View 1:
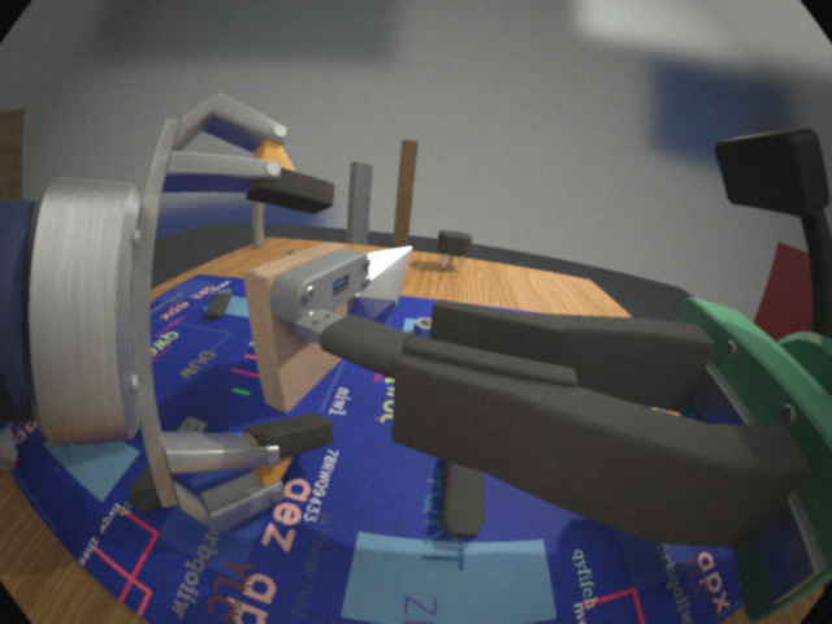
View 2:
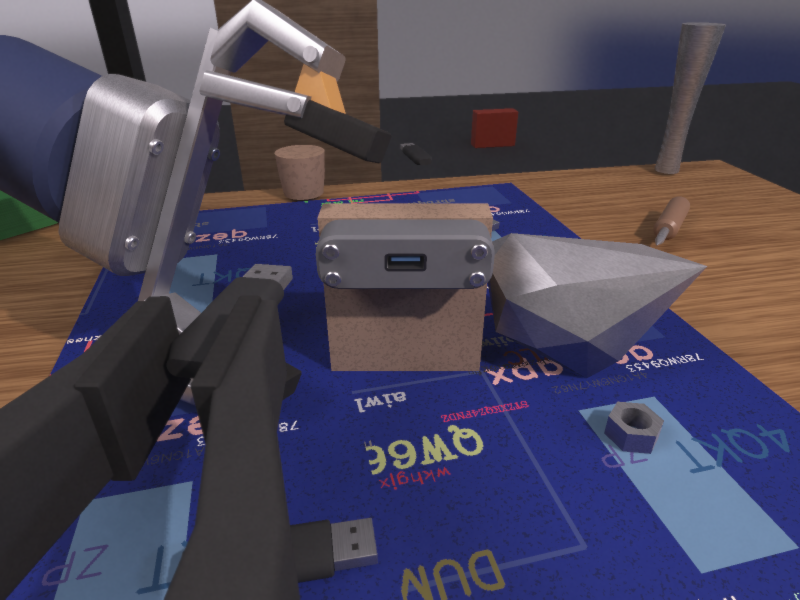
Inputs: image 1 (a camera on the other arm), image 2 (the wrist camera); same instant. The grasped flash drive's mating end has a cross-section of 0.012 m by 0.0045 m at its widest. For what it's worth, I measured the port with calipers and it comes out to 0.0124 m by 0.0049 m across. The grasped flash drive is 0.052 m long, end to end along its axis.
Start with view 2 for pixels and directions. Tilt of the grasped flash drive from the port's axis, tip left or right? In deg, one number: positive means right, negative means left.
+9.8

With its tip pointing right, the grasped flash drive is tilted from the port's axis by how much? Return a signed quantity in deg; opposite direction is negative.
+9.8

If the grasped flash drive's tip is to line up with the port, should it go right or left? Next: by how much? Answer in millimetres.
Right, 40.7 mm

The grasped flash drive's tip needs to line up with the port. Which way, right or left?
Right

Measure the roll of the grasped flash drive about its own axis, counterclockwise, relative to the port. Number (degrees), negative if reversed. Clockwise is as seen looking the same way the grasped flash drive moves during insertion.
+0.5
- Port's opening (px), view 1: (341, 284)
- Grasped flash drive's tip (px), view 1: (308, 321)
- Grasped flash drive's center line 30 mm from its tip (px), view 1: (390, 350)
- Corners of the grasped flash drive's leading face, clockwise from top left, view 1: (294, 321), (321, 308), (322, 320), (295, 335)
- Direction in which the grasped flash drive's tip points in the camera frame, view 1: [-0.88, -0.24, 0.40]
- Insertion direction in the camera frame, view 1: [-0.95, -0.22, 0.24]
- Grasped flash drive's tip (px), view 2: (274, 271)
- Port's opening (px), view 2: (405, 262)
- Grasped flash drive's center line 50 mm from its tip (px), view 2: (192, 364)
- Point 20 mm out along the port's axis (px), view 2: (405, 292)
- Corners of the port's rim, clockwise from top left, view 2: (386, 255), (424, 256), (424, 269), (387, 269)
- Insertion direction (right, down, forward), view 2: [0.01, -0.52, 0.86]
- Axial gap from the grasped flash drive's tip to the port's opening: 12.8 mm
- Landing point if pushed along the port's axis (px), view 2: (282, 253)
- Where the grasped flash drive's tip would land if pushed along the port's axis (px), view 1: (278, 312)
